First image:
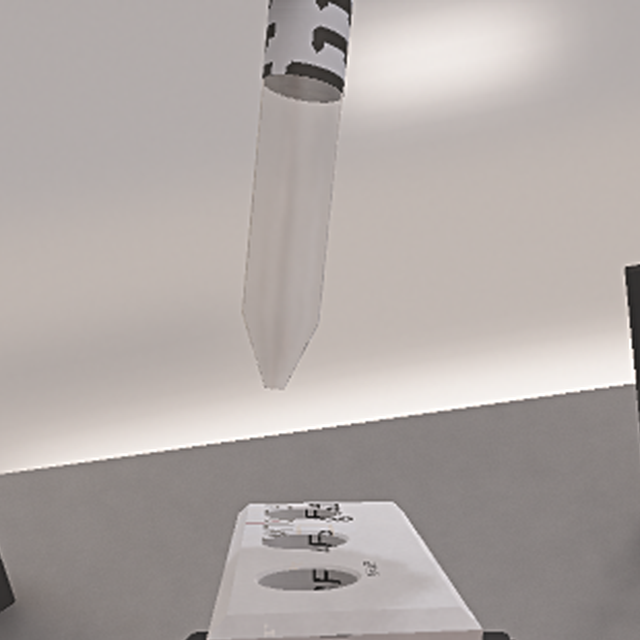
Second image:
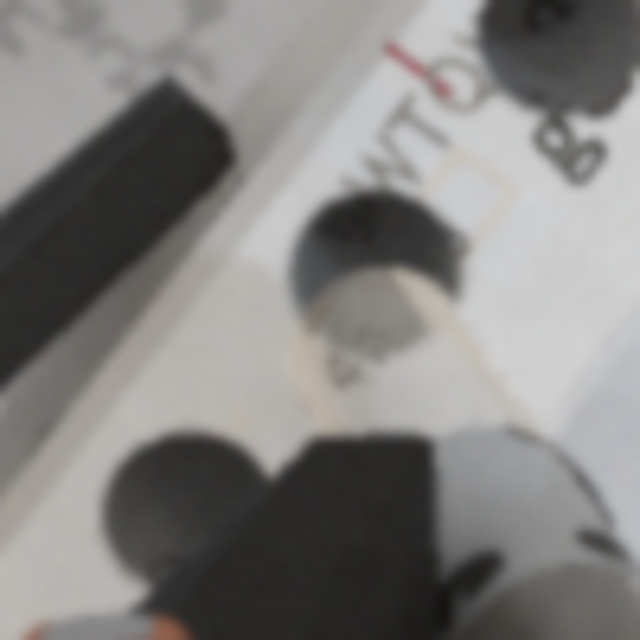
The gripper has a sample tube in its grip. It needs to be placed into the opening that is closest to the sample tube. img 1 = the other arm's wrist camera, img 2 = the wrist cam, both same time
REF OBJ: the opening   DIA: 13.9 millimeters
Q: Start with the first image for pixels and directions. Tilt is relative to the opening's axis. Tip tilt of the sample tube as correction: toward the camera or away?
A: As correction, the tip should be tilted 2.7° away from the camera.

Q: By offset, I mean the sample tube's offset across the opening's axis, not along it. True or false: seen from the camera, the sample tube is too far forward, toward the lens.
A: False

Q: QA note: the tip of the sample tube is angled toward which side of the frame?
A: Left

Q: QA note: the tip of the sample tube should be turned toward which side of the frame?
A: Right

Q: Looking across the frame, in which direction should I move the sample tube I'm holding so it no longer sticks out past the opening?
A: To the right.
